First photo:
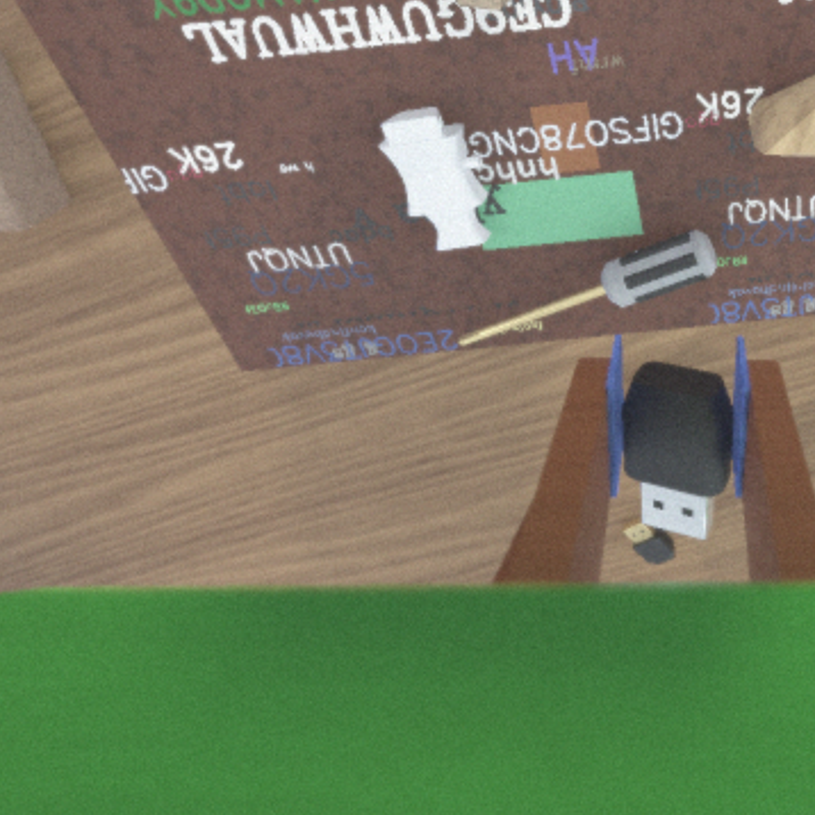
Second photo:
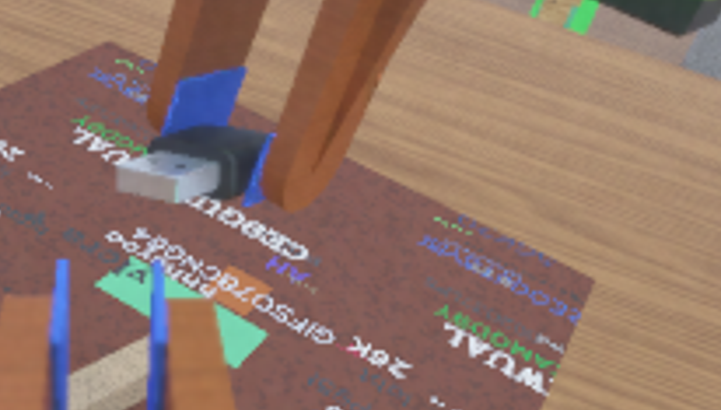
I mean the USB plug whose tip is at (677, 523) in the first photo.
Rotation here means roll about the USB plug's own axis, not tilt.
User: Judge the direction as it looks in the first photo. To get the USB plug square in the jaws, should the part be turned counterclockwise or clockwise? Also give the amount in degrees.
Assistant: counterclockwise, 19°
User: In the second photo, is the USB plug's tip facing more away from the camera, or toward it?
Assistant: toward
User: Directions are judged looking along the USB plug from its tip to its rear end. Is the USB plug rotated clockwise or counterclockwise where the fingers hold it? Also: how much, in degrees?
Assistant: counterclockwise, 19°
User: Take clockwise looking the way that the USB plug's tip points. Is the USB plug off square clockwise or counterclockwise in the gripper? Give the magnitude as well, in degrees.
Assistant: clockwise, 19°
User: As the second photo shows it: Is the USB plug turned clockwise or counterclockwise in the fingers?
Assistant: counterclockwise
